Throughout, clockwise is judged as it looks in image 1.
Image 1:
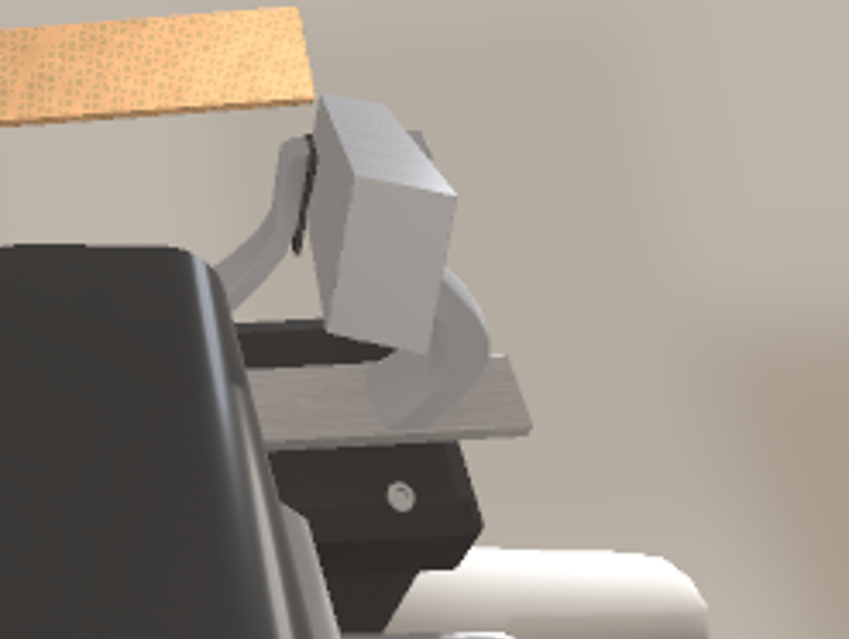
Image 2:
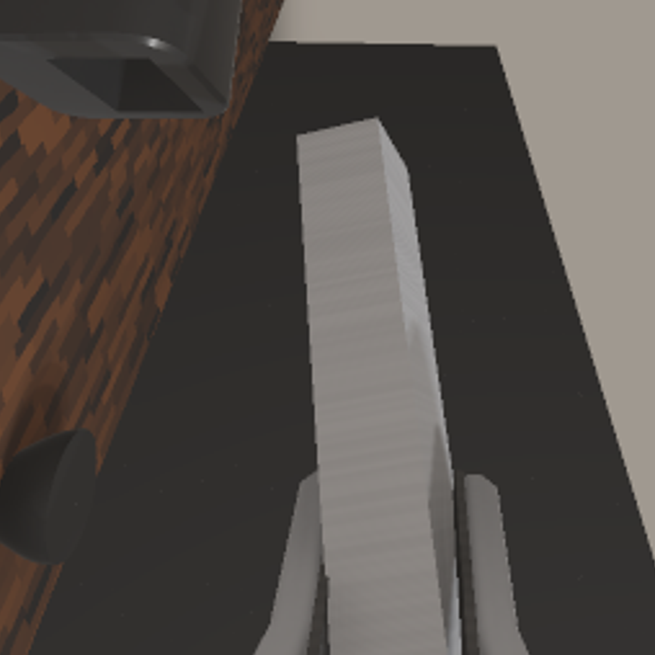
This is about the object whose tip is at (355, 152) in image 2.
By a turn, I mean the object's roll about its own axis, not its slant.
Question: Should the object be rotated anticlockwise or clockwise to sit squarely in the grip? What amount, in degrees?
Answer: 13.1° anticlockwise
